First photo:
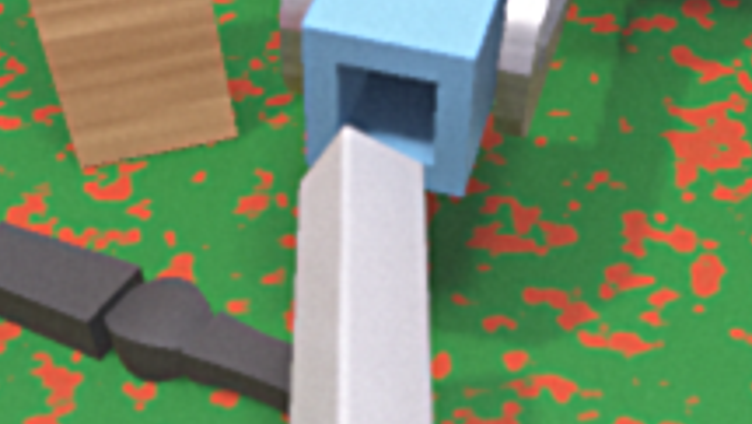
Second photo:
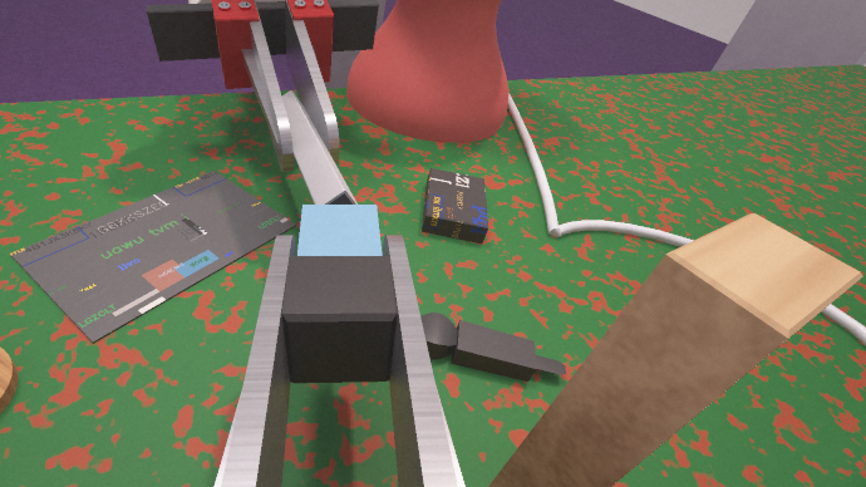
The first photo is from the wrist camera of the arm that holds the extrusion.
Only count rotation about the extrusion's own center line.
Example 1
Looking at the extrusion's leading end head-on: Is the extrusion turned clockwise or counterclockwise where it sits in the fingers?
counterclockwise
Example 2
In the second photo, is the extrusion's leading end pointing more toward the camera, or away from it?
toward
